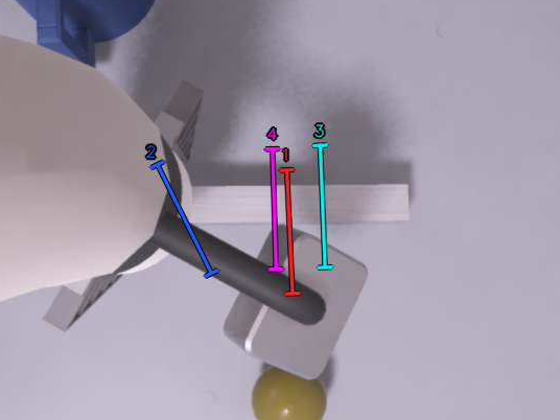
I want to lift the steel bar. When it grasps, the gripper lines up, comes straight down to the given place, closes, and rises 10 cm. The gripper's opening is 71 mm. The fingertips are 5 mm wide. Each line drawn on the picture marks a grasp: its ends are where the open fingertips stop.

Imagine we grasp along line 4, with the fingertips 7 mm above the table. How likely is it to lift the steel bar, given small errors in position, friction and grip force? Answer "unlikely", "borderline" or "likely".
likely
